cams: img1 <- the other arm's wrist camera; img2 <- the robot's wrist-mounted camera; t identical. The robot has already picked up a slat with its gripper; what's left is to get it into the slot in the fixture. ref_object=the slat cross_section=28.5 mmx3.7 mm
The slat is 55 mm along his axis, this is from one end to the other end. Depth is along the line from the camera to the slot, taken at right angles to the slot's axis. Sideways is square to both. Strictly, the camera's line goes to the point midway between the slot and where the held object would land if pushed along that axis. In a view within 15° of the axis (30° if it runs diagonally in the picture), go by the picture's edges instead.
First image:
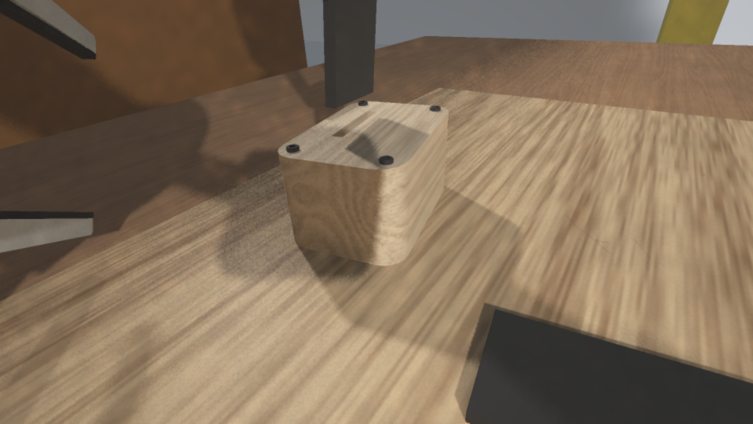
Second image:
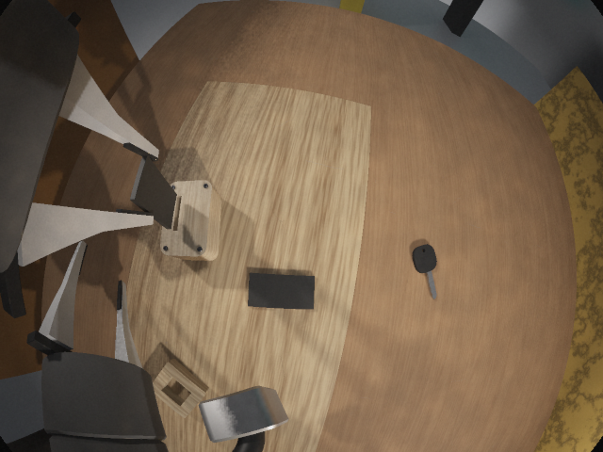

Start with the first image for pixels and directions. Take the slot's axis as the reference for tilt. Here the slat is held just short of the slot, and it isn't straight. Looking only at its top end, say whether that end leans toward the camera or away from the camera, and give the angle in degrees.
Away from the camera, 2°
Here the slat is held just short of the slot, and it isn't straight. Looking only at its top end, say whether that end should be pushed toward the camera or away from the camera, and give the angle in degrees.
Toward the camera, 2°
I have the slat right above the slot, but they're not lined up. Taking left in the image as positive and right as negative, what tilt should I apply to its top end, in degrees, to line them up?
5°
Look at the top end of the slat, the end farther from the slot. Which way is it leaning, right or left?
Right
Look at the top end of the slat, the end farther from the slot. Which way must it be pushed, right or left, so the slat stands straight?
Left
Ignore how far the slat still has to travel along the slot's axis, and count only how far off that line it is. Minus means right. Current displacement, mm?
1.0 mm
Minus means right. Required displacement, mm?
-1.0 mm
